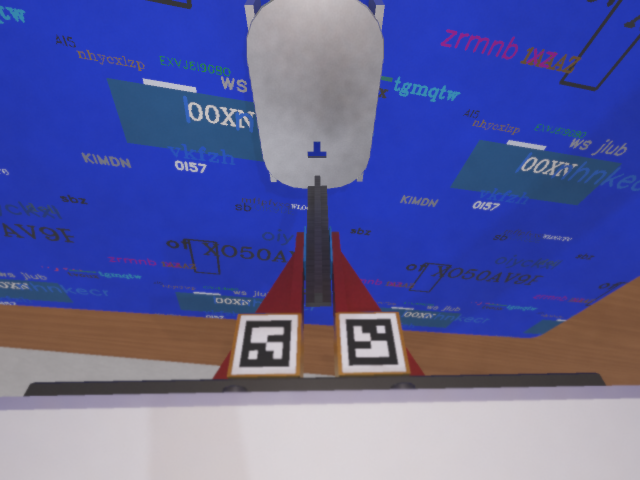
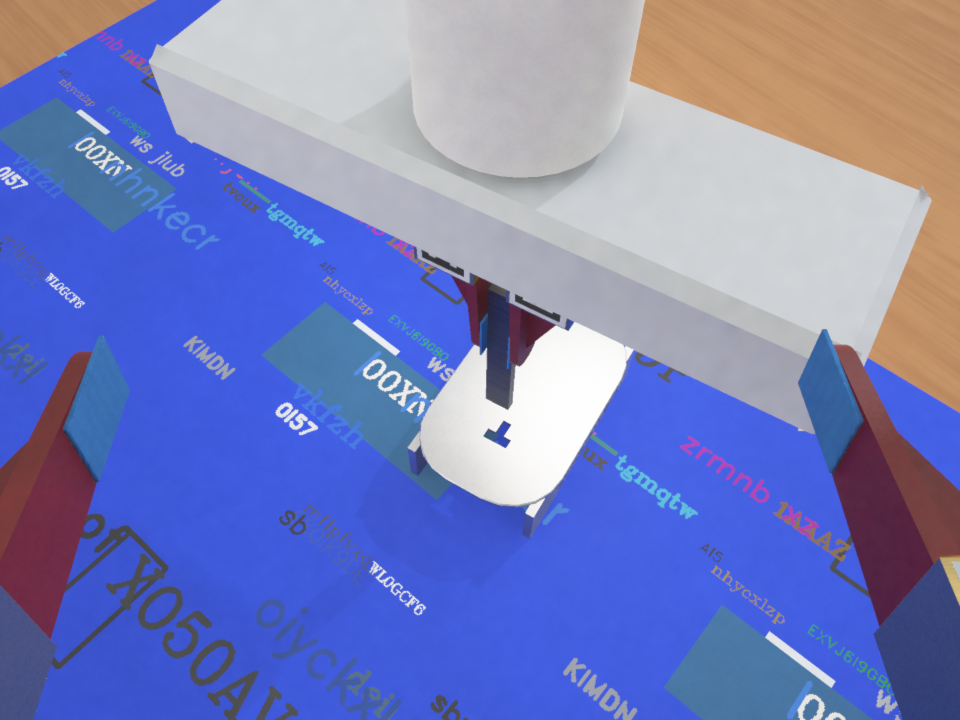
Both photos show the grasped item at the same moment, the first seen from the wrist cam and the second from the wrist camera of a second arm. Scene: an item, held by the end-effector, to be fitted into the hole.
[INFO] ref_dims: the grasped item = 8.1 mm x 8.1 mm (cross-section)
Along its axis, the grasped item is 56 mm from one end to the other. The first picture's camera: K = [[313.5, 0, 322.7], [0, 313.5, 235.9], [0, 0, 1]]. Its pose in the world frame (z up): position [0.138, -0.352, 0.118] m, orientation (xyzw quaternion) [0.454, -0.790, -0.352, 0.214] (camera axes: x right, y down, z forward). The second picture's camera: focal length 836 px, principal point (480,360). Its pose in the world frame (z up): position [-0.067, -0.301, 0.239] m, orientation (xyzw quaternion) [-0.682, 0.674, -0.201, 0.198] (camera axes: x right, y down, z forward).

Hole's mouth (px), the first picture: (317,149)
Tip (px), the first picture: (317,183)
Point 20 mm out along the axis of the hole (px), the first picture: (317,176)
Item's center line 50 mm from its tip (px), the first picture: (318,284)
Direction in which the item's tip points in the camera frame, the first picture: [-0.02, -0.75, 0.66]
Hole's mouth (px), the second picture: (501,432)
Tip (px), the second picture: (503,394)
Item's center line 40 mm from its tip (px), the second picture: (507,320)
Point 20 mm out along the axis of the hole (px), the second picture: (502,402)
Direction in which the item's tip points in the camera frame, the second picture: [-0.01, 0.54, 0.84]
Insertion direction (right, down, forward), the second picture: [-0.01, 0.54, 0.84]
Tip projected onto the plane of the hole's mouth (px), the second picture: (501,432)
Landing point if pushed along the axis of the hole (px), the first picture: (317,149)
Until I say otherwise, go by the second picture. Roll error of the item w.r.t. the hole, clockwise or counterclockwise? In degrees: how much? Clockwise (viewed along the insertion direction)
0°
